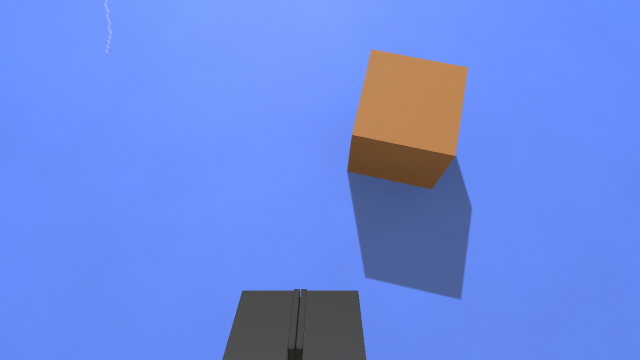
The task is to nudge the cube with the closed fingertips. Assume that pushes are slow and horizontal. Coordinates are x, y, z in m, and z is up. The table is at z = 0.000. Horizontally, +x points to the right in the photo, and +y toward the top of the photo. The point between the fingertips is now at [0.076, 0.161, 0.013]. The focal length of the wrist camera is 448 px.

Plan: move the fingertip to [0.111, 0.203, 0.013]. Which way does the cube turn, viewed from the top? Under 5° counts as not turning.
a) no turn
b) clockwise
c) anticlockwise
c

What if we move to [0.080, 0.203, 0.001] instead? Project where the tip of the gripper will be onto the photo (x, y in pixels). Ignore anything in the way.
[317, 158]
